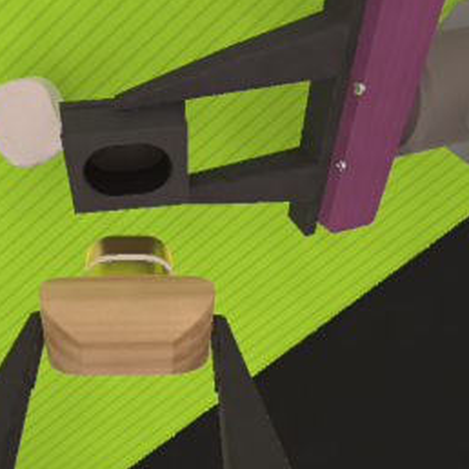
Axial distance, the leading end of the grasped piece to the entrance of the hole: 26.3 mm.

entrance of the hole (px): (128, 173)
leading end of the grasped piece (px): (129, 257)
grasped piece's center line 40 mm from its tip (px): (127, 344)
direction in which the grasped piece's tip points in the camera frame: [-0.03, -0.53, 0.85]
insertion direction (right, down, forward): [-0.08, -0.63, 0.77]
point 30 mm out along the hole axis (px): (132, 225)
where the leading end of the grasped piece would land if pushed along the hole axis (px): (126, 210)
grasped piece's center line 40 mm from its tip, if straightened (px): (136, 356)

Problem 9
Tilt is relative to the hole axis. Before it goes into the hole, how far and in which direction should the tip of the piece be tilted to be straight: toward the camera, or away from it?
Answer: 7° toward the camera

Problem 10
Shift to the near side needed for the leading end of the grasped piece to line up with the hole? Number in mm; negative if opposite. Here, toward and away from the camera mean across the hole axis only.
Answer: 17

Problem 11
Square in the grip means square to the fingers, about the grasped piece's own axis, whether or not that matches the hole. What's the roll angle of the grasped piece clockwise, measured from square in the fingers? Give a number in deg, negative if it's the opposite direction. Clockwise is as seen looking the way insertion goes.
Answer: 0

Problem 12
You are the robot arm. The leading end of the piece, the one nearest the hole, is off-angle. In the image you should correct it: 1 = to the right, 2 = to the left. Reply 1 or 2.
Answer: 2

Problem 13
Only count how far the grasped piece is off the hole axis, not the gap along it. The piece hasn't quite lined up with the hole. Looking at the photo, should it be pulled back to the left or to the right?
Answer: It should be pulled back to the right.

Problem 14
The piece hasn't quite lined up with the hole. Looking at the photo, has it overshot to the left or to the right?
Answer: It has overshot to the left.

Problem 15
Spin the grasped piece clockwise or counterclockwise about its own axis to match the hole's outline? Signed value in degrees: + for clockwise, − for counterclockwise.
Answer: -4

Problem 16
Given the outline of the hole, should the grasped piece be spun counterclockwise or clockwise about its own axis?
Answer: counterclockwise
